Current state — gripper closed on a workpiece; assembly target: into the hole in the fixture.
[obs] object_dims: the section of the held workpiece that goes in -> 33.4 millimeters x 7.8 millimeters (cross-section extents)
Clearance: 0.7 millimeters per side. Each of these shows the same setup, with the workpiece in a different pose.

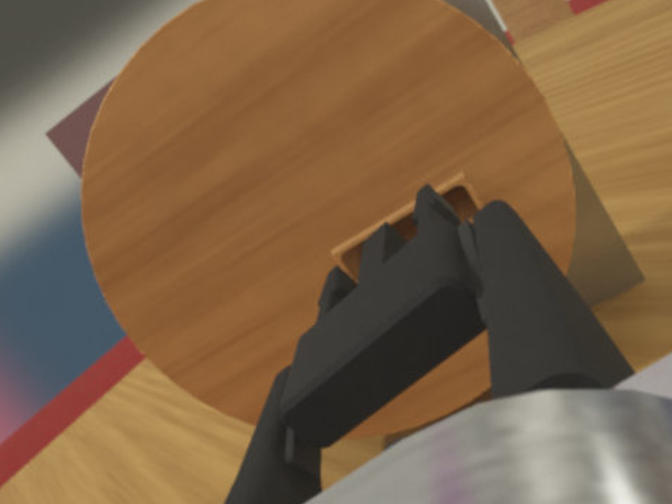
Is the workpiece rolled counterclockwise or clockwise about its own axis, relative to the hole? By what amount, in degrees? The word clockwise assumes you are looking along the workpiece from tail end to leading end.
Counterclockwise, 12°
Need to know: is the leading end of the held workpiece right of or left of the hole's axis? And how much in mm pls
Left, 4.5 mm
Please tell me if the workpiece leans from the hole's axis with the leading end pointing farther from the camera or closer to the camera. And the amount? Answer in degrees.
Closer, 2°
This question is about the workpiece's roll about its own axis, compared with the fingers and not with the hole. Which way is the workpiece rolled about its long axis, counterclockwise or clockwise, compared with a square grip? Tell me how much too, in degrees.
0°
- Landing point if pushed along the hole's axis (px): (388, 212)

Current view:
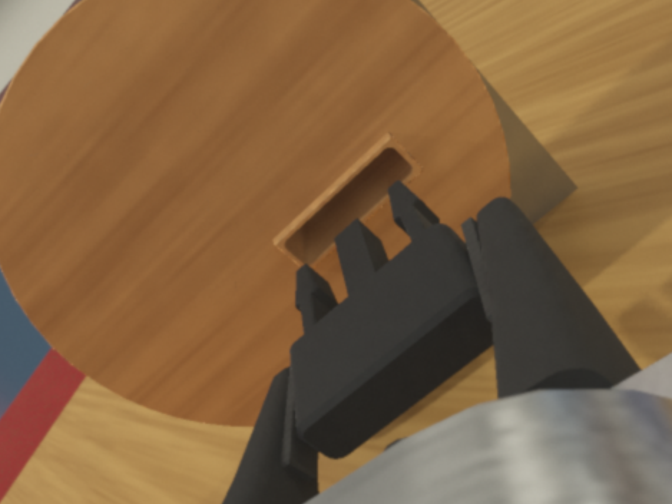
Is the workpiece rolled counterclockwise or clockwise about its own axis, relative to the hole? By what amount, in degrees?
0°
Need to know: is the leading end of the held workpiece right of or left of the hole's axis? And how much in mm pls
Right, 0.1 mm
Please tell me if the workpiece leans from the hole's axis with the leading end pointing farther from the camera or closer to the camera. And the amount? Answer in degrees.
0°
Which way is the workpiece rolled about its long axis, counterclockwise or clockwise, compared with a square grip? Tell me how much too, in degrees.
Clockwise, 4°
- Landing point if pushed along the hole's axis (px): (347, 208)

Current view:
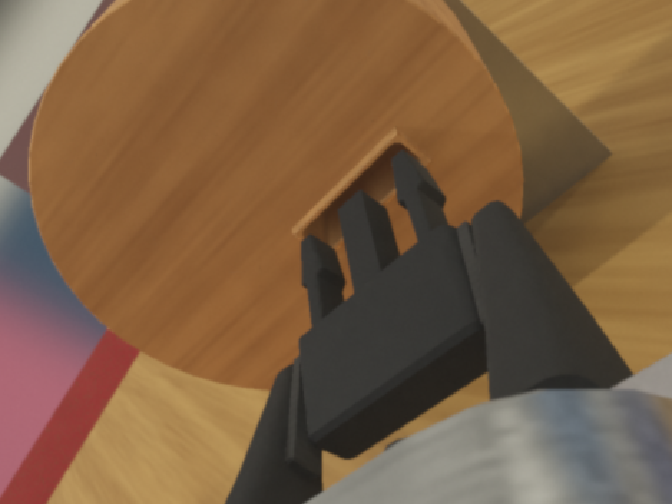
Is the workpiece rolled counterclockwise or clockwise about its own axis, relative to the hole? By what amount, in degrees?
Clockwise, 1°
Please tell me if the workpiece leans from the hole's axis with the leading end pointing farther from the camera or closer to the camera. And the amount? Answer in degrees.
Closer, 7°
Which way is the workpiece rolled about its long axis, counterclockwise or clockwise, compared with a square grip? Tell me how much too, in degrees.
0°
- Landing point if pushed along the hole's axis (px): (357, 157)

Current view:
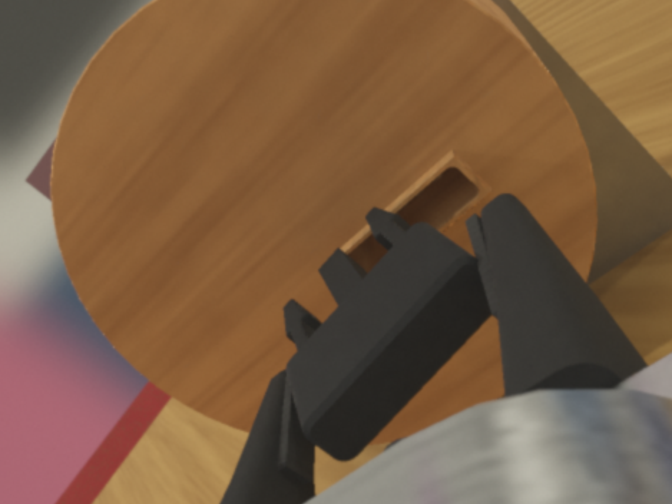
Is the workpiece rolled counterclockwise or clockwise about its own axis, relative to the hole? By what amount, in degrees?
0°
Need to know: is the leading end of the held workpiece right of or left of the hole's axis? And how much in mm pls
Left, 13.3 mm
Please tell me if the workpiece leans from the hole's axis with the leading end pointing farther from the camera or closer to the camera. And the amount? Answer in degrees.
Farther, 14°
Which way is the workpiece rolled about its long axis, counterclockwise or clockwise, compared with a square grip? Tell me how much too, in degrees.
Clockwise, 1°
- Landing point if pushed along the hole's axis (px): (342, 256)

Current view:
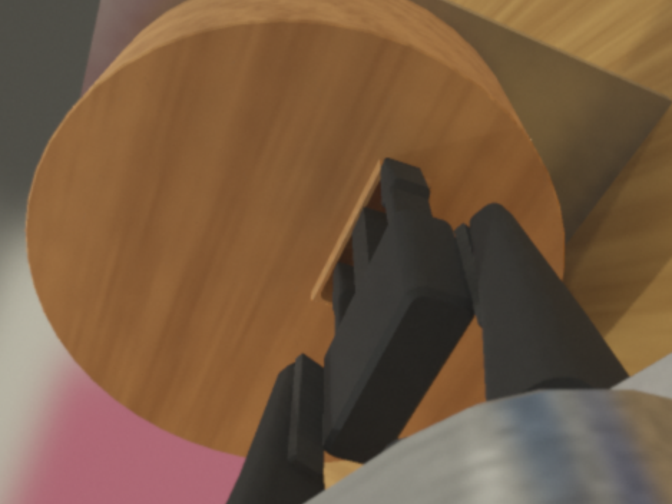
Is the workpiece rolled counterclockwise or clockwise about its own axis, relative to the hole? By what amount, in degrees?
Counterclockwise, 3°
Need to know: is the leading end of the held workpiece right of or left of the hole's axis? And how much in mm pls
Right, 1.8 mm
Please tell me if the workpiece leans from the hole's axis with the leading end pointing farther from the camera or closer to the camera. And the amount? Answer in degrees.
0°
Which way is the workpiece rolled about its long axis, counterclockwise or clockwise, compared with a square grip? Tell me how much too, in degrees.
Counterclockwise, 23°
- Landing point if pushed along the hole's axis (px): (374, 220)

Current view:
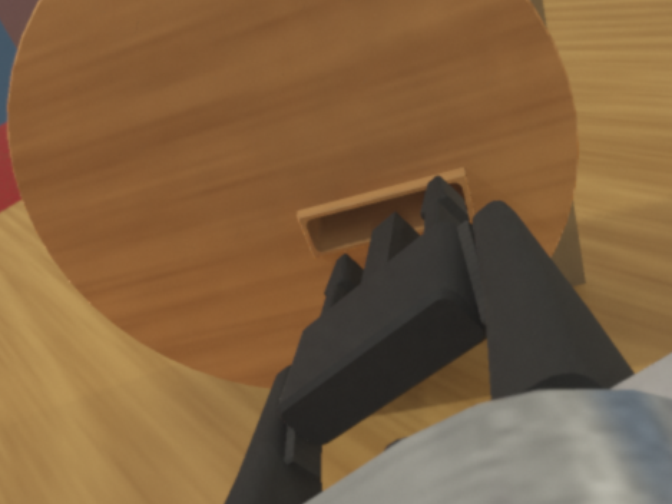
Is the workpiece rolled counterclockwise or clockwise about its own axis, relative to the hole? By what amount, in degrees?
Counterclockwise, 29°
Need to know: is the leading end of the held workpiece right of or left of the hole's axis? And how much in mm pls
Right, 2.4 mm
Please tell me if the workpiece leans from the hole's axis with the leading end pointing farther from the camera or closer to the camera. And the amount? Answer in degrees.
Farther, 6°
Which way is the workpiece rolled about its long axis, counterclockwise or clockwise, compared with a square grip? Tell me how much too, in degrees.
0°
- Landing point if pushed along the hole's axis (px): (396, 217)

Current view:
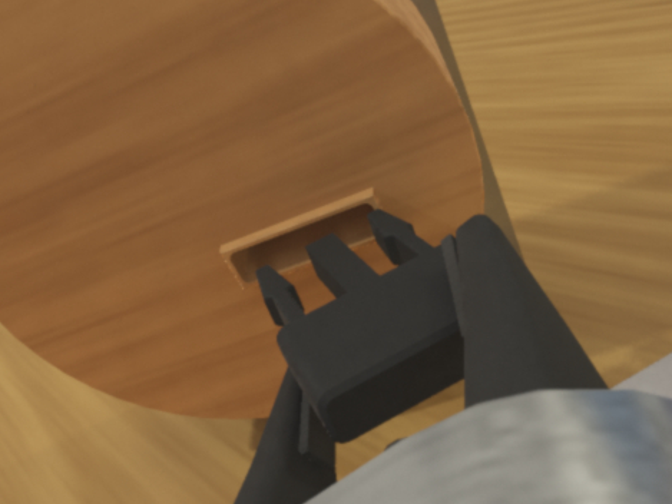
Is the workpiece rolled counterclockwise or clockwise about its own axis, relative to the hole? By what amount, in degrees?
Clockwise, 6°
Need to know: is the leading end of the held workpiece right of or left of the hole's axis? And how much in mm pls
Right, 4.2 mm
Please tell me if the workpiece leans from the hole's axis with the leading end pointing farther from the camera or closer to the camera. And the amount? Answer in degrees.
Farther, 13°
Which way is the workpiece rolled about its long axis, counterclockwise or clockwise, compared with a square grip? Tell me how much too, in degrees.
Clockwise, 31°
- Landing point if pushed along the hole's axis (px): (324, 237)

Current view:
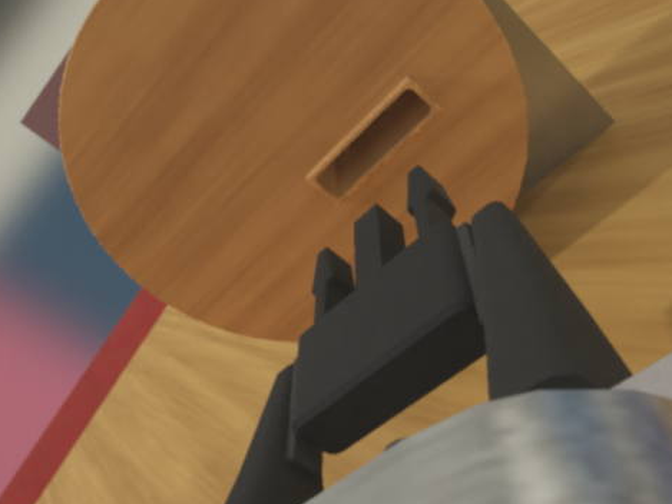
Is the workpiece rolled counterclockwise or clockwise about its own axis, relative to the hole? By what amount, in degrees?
0°
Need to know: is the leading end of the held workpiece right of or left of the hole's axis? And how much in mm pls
0.0 mm
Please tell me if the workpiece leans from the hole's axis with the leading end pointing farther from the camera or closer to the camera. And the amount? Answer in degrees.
0°
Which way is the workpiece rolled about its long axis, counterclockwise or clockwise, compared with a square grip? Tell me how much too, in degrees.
0°
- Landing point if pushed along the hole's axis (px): (371, 146)
